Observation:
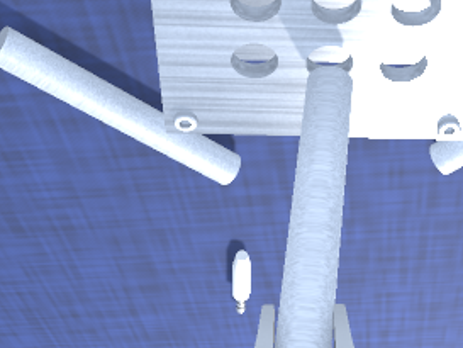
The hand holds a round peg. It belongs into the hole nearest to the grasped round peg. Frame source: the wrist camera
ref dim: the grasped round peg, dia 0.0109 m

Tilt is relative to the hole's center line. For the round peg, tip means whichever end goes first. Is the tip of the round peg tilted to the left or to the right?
The tip is tilted to the right.
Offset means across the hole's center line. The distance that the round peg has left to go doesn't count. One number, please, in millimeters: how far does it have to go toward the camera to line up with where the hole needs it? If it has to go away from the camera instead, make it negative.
+1 mm
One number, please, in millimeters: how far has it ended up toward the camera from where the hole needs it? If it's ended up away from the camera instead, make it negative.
-1 mm
